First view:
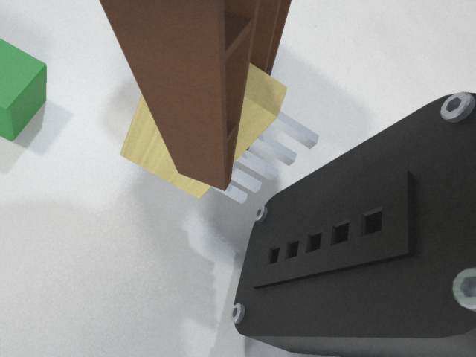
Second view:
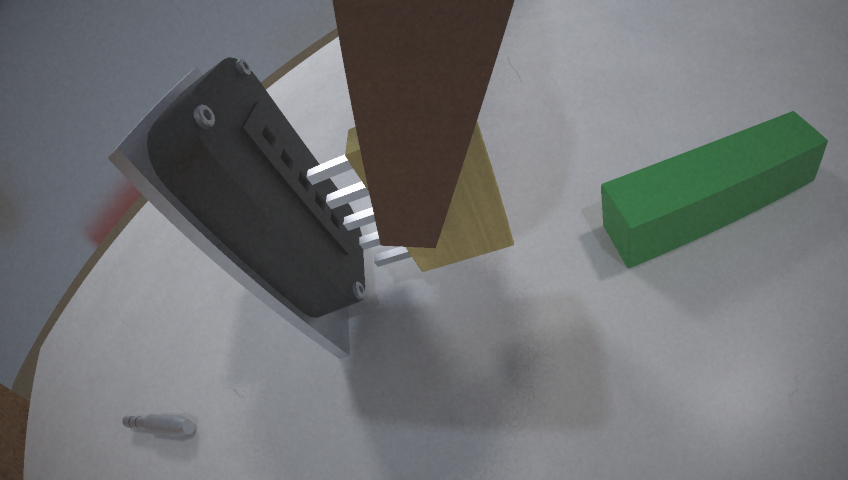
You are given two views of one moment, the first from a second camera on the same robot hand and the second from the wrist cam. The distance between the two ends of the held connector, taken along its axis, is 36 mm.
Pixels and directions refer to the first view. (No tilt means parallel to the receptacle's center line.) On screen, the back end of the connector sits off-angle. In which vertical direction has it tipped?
Up

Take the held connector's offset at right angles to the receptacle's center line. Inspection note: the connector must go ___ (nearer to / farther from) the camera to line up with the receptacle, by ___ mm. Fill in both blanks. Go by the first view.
Nearer to, 14 mm

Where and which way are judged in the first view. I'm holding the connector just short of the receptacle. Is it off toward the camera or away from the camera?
It's off away from the camera.

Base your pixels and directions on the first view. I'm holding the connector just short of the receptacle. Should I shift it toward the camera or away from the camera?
I should shift it toward the camera.

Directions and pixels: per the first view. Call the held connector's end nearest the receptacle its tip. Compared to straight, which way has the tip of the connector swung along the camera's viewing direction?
Toward the camera

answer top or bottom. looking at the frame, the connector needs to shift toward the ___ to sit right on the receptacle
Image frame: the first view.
bottom
